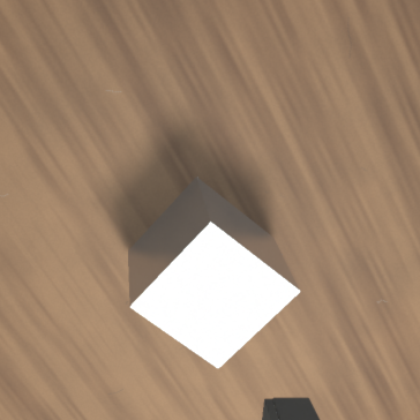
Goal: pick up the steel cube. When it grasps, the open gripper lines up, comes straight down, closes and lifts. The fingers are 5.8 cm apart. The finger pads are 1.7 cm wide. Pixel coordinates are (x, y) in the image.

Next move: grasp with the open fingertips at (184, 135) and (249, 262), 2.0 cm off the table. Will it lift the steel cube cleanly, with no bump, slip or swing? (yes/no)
no
